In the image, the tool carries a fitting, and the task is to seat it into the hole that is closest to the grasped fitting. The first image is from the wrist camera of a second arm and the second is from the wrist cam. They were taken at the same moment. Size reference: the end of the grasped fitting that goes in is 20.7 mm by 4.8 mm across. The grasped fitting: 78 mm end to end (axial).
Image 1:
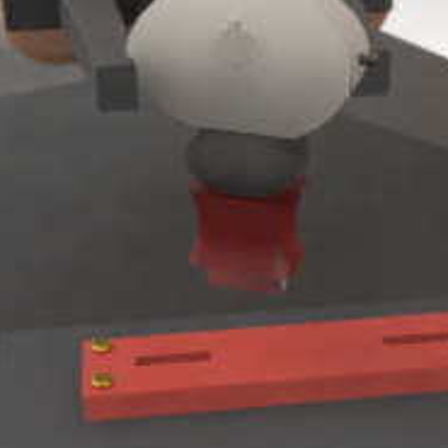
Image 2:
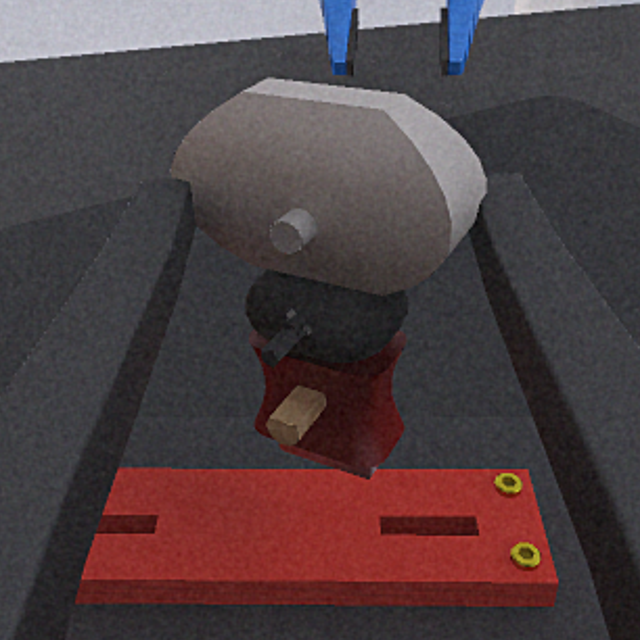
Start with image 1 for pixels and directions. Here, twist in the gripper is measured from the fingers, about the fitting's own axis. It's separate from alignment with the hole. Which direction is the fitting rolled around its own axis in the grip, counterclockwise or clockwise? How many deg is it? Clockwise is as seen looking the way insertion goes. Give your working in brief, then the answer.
Across its leading end, its midline runs from x=212, y=279 to x=282, y=291
Square in the fingers, that would run from x=210, y=288 to x=283, y=283
So it's rolled about 26° clockwise
So: Clockwise, 26°

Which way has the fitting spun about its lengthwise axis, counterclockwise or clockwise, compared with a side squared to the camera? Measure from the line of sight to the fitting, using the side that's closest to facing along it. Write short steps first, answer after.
Across its leading end, its midline runs from x=212, y=279 to x=282, y=291
Square to the camera, that would run from x=210, y=285 to x=284, y=285
So it's rolled about 19° clockwise
So: Clockwise

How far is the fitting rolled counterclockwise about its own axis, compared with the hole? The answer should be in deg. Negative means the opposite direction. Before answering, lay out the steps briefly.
Across its leading end, its midline runs from x=212, y=279 to x=282, y=291
Matched to the hole, that would run from x=210, y=288 to x=283, y=283
So it's rolled about 26° clockwise
So: -26

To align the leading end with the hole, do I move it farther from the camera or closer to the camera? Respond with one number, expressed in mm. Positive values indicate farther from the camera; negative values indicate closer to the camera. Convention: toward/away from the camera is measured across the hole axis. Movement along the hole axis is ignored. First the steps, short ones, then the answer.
Image 1: leading end at x=247, y=285, hole at x=172, y=358
Image 2: leading end at x=329, y=457, hole at x=428, y=525
Let g be the gap along the axis, d the offset away from image 1's camera, and s the offset to the right in image 1
s ≈ 21.1 mm
In image 1 it looks 18.1 mm out along the axis: 0.87 g + 0.49 d - 0.02 s = 18.1
In image 2 it looks 10.5 mm out along the axis: 0.65 g - 0.76 d - 0.06 s = 10.5
Solving: g = 20.3 mm, d = 1.8 mm
So: -1.8

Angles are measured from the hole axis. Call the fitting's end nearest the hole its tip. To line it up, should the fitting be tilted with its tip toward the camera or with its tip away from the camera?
Tilt it 5° with its tip toward the camera.

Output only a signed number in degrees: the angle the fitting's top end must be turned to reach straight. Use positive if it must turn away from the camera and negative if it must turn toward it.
5
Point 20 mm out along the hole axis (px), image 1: x=167, y=292
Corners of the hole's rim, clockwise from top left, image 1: x=133, y=357, x=208, y=350, x=210, y=360, x=134, y=366
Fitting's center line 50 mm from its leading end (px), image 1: x=247, y=101
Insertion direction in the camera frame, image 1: [0.03, 0.84, 0.54]
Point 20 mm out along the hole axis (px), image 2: x=433, y=458
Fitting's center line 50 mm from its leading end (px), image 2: x=325, y=240
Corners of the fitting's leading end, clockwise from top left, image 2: x=292, y=437, x=378, y=465, x=369, y=480, x=282, y=450
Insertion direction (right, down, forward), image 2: [0.03, 0.87, 0.50]
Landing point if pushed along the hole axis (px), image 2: x=330, y=525
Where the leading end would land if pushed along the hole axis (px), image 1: x=248, y=352

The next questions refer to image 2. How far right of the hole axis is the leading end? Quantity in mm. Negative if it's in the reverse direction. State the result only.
-21.1
